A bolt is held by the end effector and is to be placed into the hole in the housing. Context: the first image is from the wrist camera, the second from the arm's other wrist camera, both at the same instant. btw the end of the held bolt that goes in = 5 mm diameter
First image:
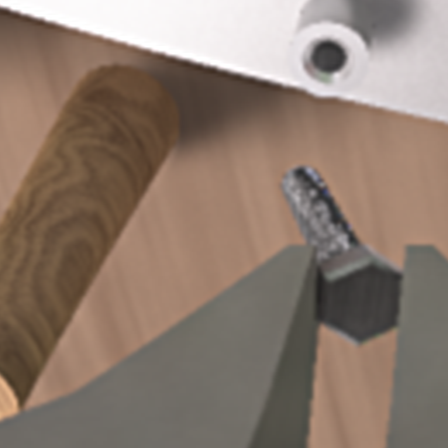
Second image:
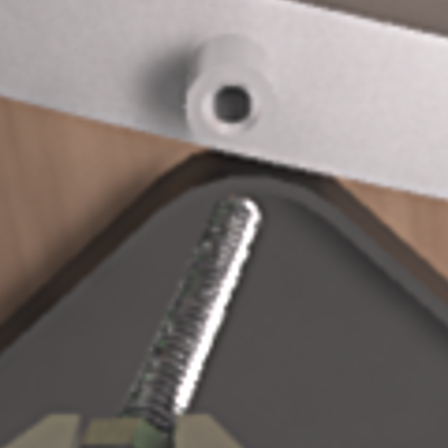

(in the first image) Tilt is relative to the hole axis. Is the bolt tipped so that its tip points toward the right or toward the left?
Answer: Its tip points toward the left.
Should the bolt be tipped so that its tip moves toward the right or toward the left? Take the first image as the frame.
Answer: Its tip should move toward the right.
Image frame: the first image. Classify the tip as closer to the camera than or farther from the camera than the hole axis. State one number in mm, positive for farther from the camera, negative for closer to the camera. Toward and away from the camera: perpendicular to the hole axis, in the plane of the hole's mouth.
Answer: 0.7
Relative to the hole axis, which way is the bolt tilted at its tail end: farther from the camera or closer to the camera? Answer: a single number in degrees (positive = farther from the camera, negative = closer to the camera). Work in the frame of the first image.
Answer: -16.9
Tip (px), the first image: [301, 184]
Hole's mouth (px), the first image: [328, 60]
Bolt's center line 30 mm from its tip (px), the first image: [351, 278]
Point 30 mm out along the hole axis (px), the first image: [305, 162]
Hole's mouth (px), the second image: [231, 107]
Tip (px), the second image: [237, 214]
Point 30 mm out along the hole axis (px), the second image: [236, 203]
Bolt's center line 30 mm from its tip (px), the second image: [145, 427]
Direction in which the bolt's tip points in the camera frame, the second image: [0.29, -0.40, 0.87]
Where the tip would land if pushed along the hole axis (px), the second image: [231, 103]
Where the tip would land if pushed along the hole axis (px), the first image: [328, 64]
